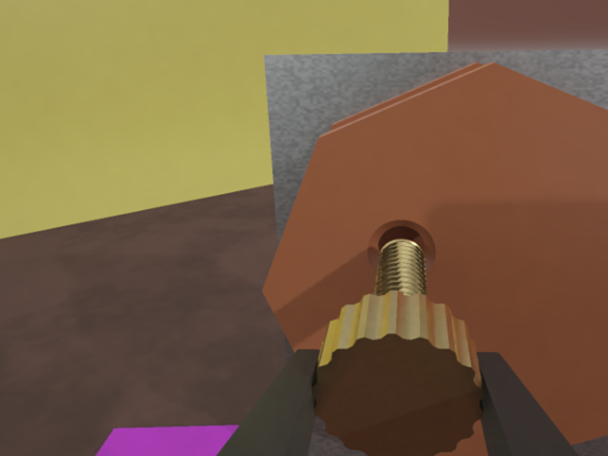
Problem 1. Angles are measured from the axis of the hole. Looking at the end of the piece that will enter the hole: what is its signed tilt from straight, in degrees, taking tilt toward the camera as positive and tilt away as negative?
7°

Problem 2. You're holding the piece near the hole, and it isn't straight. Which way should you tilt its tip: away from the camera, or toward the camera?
away

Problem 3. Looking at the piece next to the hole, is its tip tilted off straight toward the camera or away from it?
Its tip is tilted off toward the camera.
